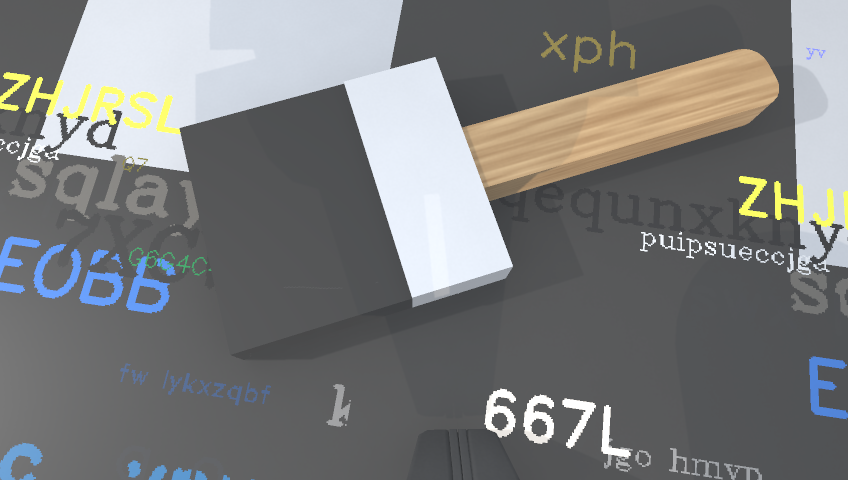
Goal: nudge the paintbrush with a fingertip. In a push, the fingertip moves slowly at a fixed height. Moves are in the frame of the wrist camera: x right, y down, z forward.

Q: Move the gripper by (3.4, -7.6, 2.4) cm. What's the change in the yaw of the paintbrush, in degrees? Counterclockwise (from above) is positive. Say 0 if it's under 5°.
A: 22

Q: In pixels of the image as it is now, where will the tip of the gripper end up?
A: (575, 135)

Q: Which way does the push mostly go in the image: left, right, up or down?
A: up

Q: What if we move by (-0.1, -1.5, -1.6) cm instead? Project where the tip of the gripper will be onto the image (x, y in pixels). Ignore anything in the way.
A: (456, 391)

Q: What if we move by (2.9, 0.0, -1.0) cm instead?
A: (588, 450)
